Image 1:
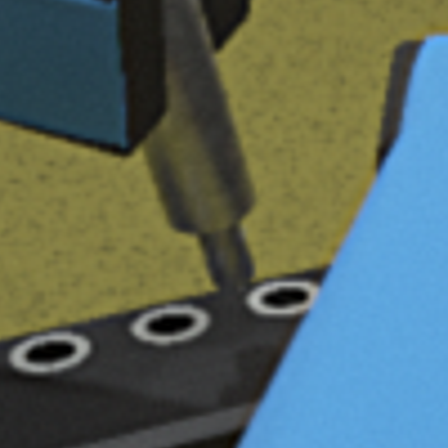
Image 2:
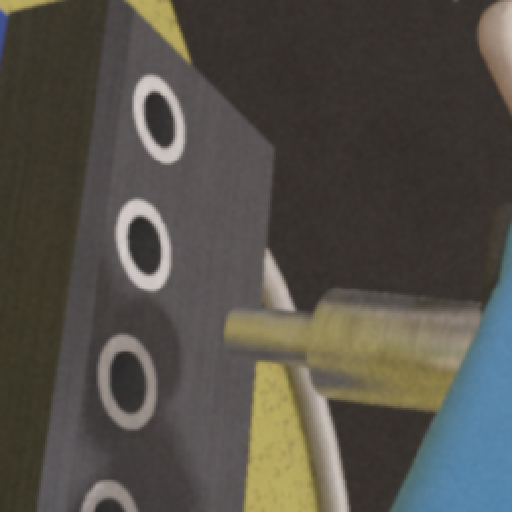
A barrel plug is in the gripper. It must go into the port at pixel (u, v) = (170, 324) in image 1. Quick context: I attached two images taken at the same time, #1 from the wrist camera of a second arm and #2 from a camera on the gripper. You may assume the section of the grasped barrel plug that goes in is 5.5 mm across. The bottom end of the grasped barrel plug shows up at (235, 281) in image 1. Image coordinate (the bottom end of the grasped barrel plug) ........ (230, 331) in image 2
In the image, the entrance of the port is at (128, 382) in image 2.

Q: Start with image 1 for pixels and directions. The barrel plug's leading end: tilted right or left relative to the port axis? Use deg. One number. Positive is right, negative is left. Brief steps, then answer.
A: Leading end at (235, 281)
20 mm back along its center line: (190, 141)
If it were straight, that would be at (218, 123)
The difference has a component of 30.3 px left
At about 8.97 px/mm, that's 30.3 / 8.97 = 3.4 mm
Its back end leans asin(3.4 / 20) = 10° that way, so its leading end points right
So: 10
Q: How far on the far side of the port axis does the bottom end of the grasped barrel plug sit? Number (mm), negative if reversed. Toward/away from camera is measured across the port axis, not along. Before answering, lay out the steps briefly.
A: Image 1: leading end at (235, 281), port at (170, 324)
Image 2: leading end at (230, 331), port at (128, 382)
Let g be the gap along the axis, d the offset away from image 1's camera, and s the offset to the right in image 1
s ≈ 8.2 mm
In image 1 it looks 4.0 mm out along the axis: 0.89 g + 0.45 d - 0.01 s = 4.0
In image 2 it looks 10.5 mm out along the axis: 0.83 g - 0.44 d + 0.35 s = 10.5
Solving: g = 6.8 mm, d = -4.4 mm
So: -4.4
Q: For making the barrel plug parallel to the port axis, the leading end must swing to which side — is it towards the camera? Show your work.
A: If it were straight, the barrel plug would be seen about 65° from end-on
It's seen about 55° from end-on
Its back end leans 65 - 55 = 10° towards the camera, so its leading end points away from the camera
So: yes
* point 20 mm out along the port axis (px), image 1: (151, 172)
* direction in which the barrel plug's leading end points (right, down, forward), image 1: [0.18, 0.80, 0.57]
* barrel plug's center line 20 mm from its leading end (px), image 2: (416, 352)
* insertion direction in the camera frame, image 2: [-0.95, 0.13, 0.28]
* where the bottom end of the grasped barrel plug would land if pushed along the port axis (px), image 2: (171, 340)
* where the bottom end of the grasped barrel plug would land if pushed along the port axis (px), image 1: (240, 332)
